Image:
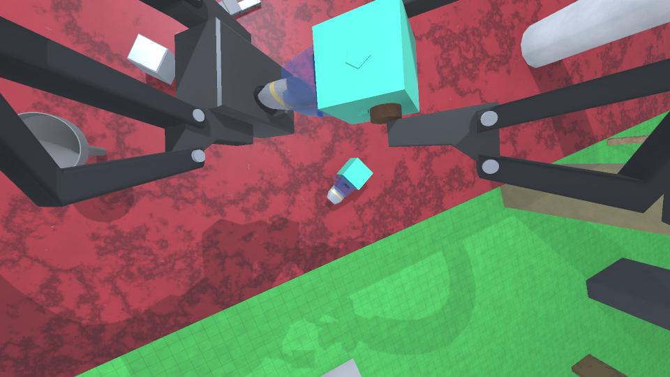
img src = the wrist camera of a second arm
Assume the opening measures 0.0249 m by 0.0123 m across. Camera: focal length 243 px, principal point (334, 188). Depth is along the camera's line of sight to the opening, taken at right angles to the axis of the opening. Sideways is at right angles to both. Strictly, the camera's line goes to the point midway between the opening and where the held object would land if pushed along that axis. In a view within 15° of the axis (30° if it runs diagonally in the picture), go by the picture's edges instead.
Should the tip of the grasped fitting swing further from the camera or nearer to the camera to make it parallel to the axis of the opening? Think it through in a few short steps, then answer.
If it were straight, the grasped fitting would be seen about 54° from end-on
It's seen about 52° from end-on
Its back end leans 54 - 52 = 2° nearer to the camera, so its tip points further from the camera
Answer: Nearer
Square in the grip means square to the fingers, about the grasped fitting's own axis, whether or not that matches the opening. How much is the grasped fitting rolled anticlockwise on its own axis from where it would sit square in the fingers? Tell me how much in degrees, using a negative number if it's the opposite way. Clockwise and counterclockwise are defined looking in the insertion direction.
-9
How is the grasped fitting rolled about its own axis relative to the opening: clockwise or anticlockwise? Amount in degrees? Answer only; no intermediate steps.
3 degrees anticlockwise
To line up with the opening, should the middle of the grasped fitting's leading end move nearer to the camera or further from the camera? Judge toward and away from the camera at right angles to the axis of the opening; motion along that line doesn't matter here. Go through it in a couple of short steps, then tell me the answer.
Tip at (269, 100), opening at (272, 102)
Gap along the axis ≈ 0.6 mm
Pushed straight in, it lands at (268, 100)
Its miss has a component of 3.0 px nearer to the camera
Scale that way ≈ 1.17 px/mm
Offset = 3.0 / 1.17 = 2.6 mm
Answer: Further
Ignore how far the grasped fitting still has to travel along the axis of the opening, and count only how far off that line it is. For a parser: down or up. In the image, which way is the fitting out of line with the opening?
up
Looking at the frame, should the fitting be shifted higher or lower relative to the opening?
Lower
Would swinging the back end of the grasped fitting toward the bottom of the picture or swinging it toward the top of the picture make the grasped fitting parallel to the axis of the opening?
Down
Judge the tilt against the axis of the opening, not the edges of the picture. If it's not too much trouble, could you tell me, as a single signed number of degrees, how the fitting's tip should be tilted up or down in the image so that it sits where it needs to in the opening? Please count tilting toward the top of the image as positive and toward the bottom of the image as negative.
+3°
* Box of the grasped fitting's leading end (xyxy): [258, 91, 279, 108]
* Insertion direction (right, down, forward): [-0.91, 0.02, 0.41]
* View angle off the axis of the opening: 54 degrees
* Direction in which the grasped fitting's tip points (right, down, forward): [-0.89, 0.05, 0.46]
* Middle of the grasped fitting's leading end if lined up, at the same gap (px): (273, 102)
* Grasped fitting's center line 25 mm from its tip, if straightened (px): (313, 91)
